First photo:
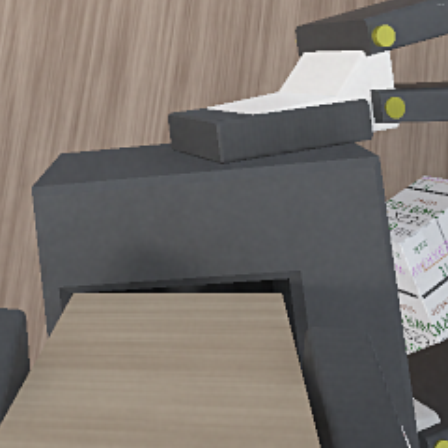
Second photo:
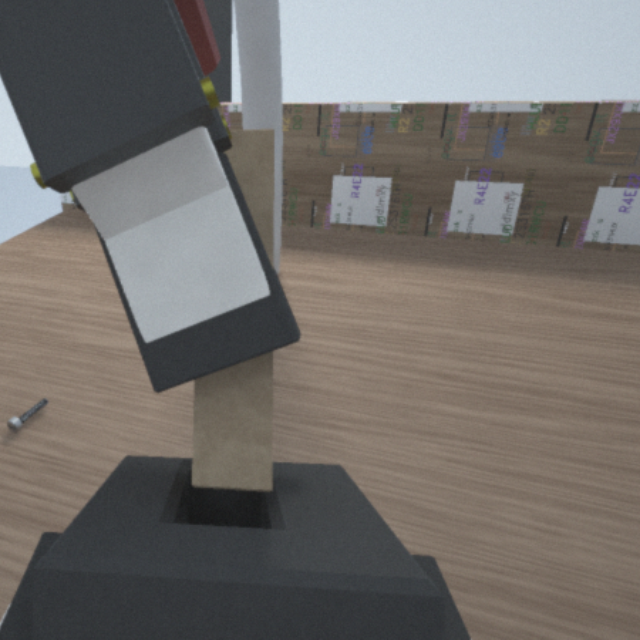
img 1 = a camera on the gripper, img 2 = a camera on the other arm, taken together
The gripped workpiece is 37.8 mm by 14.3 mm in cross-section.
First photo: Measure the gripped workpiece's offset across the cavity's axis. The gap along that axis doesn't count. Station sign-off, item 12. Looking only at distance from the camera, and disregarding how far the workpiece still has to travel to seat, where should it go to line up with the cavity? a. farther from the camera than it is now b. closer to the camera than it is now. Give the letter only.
a

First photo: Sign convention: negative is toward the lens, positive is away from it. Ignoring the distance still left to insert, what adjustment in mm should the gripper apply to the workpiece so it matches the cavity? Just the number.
2.4

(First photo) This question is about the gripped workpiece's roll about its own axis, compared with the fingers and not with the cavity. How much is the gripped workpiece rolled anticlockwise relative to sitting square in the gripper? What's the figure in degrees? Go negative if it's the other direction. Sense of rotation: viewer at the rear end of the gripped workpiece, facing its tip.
+4.6

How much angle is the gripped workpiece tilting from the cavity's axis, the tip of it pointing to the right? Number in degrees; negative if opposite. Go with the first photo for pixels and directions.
+4.2

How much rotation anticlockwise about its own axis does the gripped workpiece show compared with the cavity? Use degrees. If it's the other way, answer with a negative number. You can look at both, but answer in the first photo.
-2.4
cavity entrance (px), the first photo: (184, 338)
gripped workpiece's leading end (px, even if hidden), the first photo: (177, 332)
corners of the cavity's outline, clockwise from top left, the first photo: (70, 297), (291, 282), (303, 380), (80, 392)
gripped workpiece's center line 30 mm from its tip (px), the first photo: (166, 417)
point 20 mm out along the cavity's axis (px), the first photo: (188, 389)
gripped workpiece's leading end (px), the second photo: (235, 470)
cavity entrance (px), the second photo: (223, 487)
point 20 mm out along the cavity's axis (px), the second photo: (224, 392)
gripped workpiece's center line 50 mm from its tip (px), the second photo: (238, 240)
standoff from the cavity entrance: 3.5 mm
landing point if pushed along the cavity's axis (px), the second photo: (235, 486)
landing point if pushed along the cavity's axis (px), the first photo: (177, 324)
